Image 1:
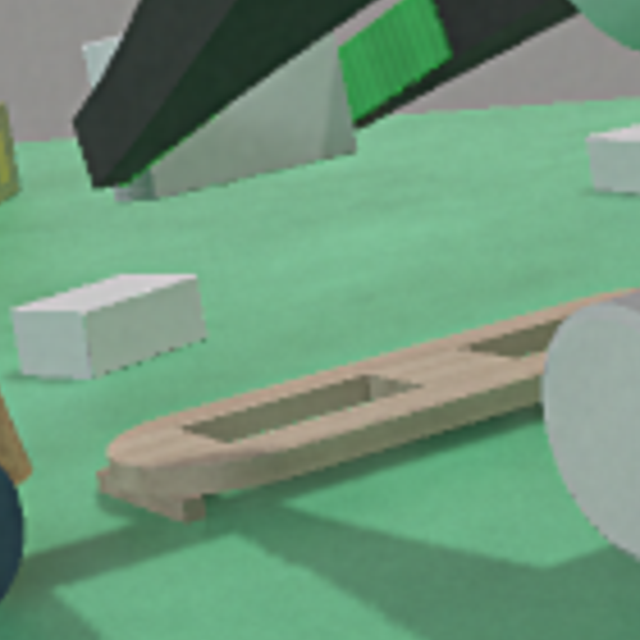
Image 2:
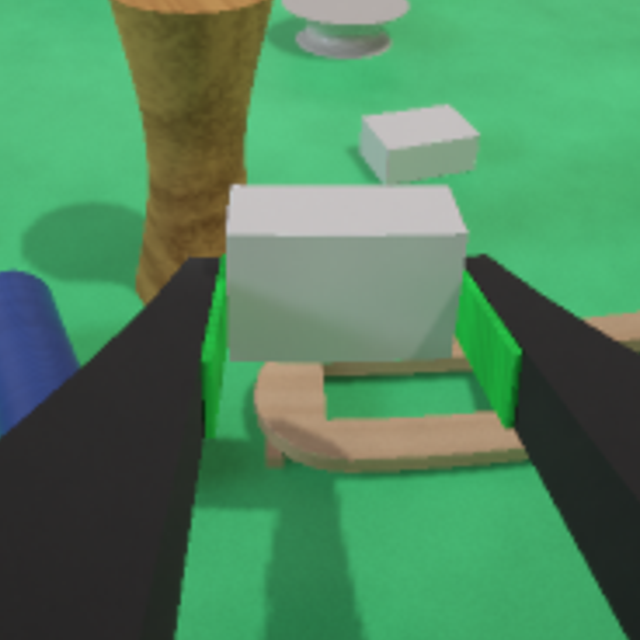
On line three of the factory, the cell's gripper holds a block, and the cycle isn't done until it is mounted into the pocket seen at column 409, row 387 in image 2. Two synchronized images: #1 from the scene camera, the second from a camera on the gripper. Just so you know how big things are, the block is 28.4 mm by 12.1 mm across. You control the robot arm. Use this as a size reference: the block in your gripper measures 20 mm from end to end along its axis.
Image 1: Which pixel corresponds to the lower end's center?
(237, 178)
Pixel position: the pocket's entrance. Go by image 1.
(300, 407)
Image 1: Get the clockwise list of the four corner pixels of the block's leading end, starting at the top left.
(115, 203), (310, 158), (358, 153), (157, 200)
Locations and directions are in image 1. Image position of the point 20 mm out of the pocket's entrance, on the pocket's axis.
(277, 266)
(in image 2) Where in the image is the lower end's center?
(338, 335)
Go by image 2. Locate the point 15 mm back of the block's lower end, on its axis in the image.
(342, 243)
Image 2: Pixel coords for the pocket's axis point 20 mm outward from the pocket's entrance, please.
(420, 309)
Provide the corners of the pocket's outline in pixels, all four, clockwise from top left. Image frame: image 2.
(322, 361), (484, 354), (501, 410), (326, 420)
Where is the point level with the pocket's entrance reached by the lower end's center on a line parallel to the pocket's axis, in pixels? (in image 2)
(328, 490)
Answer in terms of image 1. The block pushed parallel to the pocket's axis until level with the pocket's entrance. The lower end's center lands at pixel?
(285, 462)
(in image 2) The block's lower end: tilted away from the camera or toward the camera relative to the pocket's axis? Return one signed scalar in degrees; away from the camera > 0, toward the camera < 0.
-4
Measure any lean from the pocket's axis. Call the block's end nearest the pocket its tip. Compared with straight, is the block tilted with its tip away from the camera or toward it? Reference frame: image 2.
It's tilted with its tip toward the camera.
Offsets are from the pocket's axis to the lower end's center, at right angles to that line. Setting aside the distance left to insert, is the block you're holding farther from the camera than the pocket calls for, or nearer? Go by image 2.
Nearer
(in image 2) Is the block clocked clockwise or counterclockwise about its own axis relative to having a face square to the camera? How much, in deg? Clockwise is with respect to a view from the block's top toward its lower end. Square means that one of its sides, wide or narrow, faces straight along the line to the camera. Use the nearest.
6° counterclockwise
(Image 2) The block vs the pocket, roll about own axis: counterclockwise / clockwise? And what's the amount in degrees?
0°
